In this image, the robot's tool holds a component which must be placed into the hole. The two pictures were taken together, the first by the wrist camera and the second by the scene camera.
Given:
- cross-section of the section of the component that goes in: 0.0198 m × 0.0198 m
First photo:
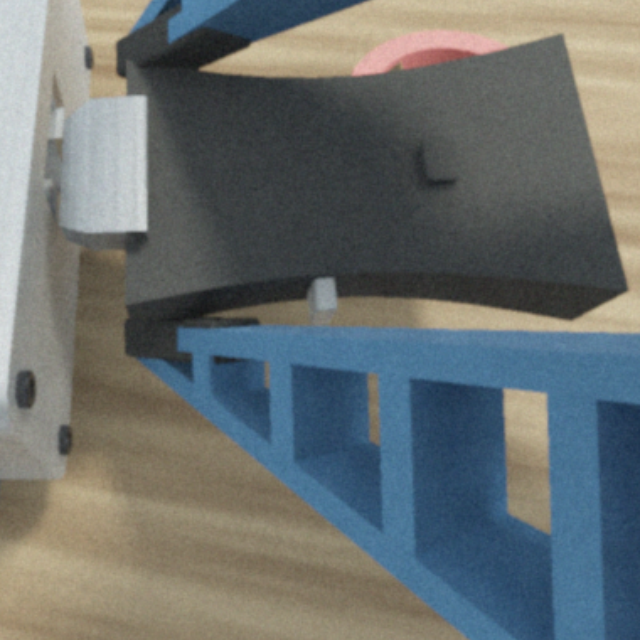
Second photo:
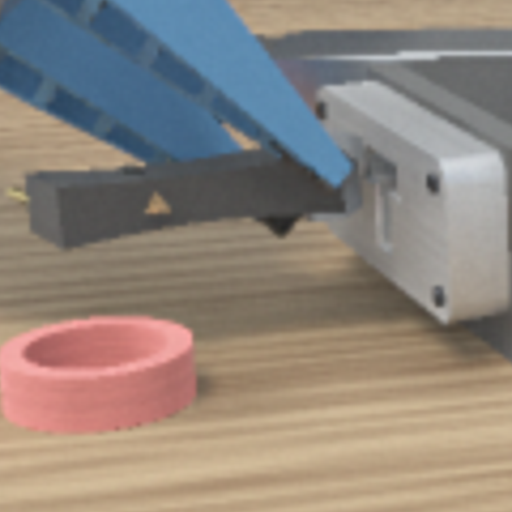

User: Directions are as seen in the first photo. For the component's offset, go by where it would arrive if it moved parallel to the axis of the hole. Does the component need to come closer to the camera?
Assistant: No.

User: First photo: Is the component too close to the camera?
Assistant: Yes.

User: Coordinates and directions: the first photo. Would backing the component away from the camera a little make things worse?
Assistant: No

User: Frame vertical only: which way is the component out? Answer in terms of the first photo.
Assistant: Toward the bottom
